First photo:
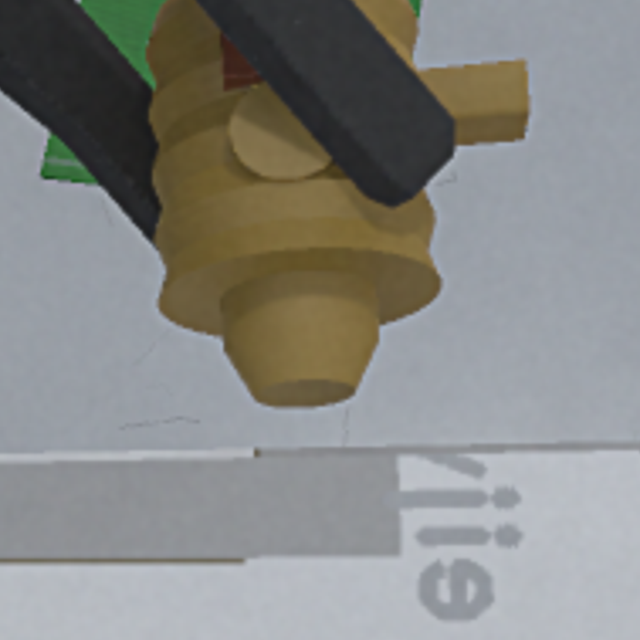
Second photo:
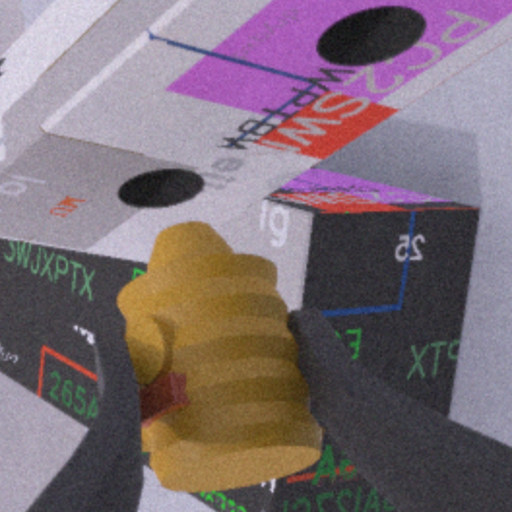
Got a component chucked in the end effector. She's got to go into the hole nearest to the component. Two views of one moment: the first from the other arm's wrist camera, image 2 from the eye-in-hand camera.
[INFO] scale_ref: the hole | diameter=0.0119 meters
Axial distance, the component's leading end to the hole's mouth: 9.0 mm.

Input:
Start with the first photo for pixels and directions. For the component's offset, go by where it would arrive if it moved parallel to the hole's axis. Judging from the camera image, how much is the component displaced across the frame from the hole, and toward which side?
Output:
4.4 mm toward the left
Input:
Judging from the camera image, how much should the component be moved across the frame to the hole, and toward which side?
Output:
4.4 mm toward the right
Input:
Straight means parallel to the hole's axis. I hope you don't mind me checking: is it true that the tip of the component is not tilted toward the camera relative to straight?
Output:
No
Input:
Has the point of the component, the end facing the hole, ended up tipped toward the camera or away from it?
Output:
Toward the camera
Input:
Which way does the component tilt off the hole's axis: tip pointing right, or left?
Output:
right
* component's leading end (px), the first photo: [304, 394]
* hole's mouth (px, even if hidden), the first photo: [368, 512]
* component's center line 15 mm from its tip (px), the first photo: [291, 210]
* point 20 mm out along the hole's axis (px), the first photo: [359, 256]
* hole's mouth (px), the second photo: [161, 189]
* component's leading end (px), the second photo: [183, 233]
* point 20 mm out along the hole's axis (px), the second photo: [181, 323]
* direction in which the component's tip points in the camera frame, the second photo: [-0.13, -0.87, 0.47]
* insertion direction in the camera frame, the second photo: [-0.07, -0.88, 0.47]
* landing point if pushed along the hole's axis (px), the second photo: [174, 174]
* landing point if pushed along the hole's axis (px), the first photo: [307, 511]
